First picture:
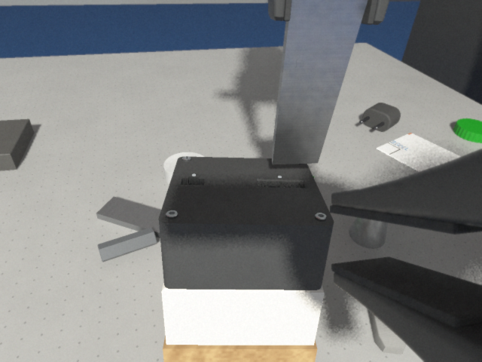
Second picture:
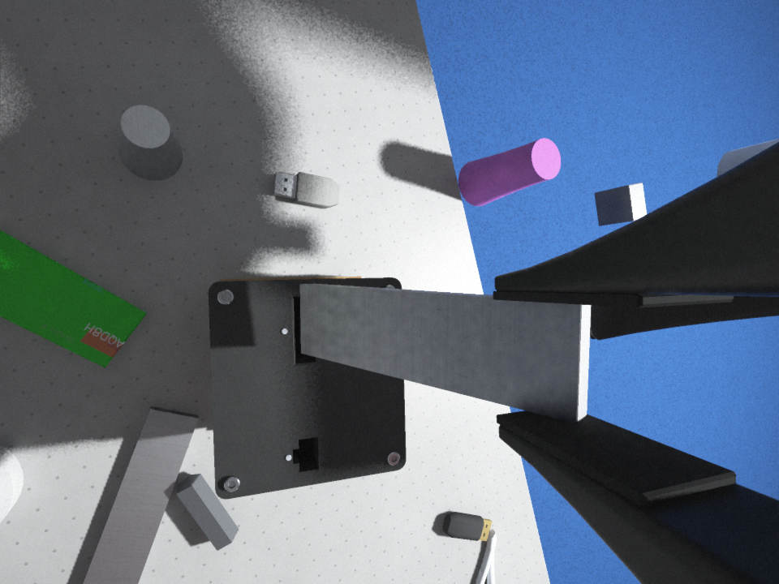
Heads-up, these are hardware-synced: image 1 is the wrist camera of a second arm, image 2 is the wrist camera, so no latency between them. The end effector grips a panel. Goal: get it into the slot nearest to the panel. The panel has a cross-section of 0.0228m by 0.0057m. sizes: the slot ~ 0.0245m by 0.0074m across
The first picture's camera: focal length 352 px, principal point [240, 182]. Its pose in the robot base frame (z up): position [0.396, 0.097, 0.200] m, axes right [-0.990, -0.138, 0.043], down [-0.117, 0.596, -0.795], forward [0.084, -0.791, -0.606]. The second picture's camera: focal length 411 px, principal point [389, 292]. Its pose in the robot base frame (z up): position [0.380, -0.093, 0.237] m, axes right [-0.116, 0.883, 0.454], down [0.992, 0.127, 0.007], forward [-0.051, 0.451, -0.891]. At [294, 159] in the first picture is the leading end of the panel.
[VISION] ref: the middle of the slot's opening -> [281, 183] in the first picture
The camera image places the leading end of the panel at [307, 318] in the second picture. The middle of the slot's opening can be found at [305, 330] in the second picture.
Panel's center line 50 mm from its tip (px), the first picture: [310, 83]
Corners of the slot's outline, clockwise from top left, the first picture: [257, 179], [303, 180], [306, 187], [258, 186]
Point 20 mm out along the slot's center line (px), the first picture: [285, 147]
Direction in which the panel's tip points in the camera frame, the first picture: [0.01, 0.53, 0.85]
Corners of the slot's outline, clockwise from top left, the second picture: [293, 296], [314, 296], [316, 362], [295, 364]
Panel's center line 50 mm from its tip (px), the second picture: [427, 336]
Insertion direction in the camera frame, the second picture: [-0.30, -0.01, 0.95]
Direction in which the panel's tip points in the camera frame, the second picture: [-0.74, -0.05, 0.67]
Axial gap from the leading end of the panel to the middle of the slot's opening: 13.6 mm
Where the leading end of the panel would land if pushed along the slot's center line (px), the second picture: [303, 315]
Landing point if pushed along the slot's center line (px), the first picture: [291, 183]
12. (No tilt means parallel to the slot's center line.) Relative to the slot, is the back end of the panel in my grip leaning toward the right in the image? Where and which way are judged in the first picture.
Yes
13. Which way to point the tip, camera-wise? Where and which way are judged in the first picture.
Toward the camera.
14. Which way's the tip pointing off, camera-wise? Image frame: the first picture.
Away from the camera.
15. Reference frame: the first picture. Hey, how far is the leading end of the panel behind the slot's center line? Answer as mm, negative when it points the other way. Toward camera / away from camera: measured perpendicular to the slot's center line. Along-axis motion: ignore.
+1.5
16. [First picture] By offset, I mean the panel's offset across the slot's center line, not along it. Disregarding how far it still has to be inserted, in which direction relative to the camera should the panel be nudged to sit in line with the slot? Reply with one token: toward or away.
toward
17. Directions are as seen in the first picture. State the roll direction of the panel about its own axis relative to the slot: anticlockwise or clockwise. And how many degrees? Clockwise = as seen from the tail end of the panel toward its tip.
Anticlockwise, 0.5°
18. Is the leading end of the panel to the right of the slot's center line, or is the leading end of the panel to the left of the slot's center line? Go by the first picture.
Right
